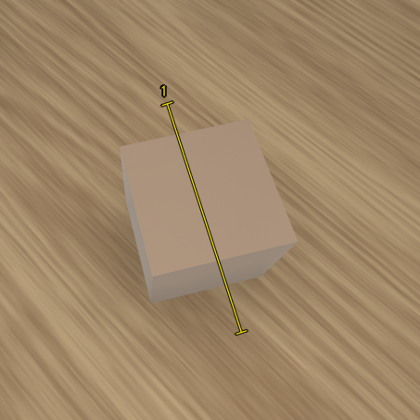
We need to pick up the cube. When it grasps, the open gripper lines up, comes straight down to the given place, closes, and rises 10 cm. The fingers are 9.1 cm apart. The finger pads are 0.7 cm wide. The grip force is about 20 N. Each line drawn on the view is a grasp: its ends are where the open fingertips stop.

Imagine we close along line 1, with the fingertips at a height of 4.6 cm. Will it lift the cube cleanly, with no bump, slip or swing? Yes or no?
Yes
